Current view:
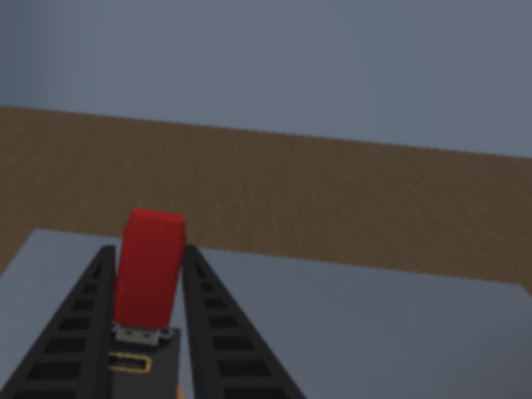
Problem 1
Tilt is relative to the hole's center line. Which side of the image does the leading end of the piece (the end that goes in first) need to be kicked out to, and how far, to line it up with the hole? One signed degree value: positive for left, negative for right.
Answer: -5°
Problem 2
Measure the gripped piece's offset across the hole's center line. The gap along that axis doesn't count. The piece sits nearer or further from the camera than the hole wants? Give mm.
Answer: Further, 3.8 mm.
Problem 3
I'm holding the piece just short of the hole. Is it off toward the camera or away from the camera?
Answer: It's off away from the camera.
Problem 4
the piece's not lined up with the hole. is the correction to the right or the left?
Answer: to the left
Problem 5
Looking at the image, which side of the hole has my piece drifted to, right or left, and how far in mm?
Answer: Right, 2.8 mm
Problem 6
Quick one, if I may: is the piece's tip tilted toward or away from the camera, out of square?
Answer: Toward
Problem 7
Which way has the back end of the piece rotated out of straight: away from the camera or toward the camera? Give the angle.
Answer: Away from the camera, 3°
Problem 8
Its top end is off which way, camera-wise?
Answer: Away from the camera.
